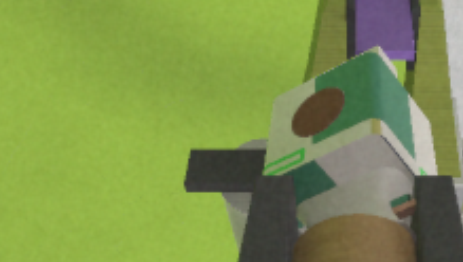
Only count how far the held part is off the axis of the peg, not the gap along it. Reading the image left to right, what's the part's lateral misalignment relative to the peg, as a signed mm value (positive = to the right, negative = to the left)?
-7.6 mm
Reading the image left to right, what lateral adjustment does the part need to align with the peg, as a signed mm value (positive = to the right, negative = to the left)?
+7.6 mm
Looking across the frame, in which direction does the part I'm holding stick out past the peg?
To the left.
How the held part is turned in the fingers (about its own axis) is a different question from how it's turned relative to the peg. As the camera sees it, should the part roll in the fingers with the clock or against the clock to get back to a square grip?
with the clock
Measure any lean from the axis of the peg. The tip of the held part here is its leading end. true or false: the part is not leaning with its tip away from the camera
false
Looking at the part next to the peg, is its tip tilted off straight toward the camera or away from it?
Its tip is tilted off away from the camera.
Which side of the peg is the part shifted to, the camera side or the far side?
The far side, 3.9 mm.
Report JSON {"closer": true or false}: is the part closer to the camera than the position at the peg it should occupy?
{"closer": false}
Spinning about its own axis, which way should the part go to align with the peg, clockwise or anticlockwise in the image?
It should go clockwise.
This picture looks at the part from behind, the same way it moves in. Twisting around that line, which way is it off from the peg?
Counterclockwise.
